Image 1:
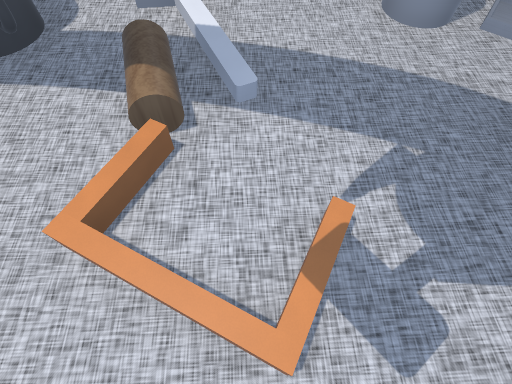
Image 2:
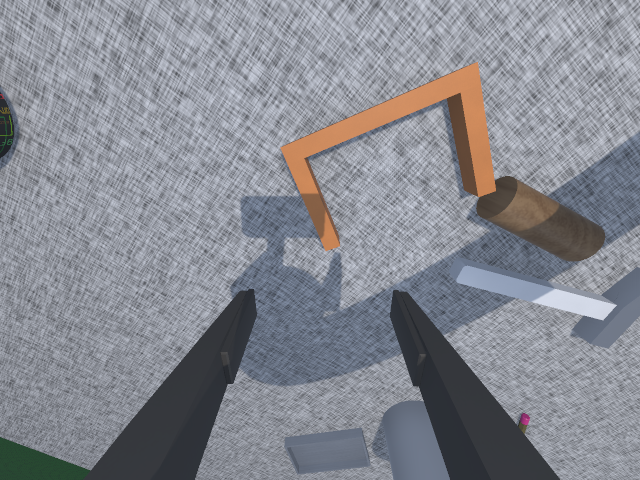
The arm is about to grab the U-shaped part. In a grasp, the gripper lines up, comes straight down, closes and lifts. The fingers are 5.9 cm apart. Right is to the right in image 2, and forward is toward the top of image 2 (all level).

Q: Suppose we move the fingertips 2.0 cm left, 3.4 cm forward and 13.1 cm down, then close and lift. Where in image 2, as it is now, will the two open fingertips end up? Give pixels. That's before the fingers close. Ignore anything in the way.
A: (264, 171) and (335, 171)

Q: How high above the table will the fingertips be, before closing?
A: 1.4 cm

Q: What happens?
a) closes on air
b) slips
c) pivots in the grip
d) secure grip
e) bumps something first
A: d
